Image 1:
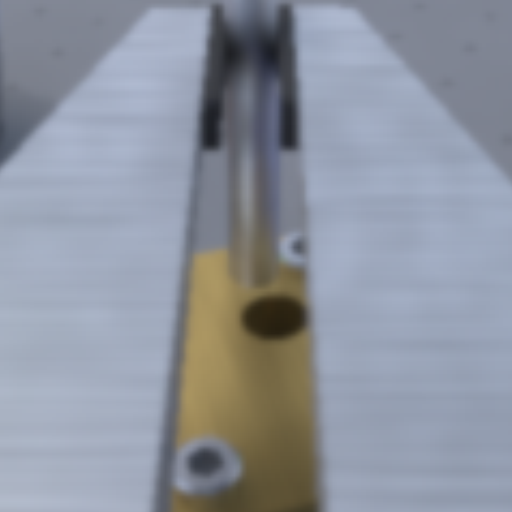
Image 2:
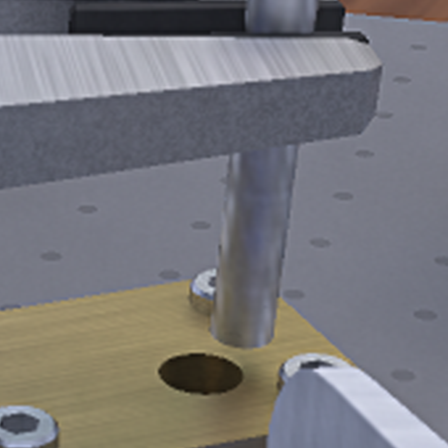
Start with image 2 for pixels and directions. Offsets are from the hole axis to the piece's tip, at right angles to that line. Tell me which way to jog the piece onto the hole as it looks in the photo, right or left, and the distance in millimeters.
Left, 3.4 millimeters
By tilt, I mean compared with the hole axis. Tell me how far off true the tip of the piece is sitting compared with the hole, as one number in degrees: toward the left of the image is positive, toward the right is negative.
2°
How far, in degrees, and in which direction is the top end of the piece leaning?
2° to the right
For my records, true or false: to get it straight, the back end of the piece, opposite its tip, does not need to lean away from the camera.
False
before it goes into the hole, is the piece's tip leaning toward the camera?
no
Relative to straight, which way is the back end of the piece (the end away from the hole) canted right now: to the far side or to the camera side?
Camera side
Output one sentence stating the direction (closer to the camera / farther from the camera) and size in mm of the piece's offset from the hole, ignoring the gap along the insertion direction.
The piece is 3.1 mm farther from the camera.
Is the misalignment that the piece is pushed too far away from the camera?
Yes
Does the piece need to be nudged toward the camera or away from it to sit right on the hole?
Toward it
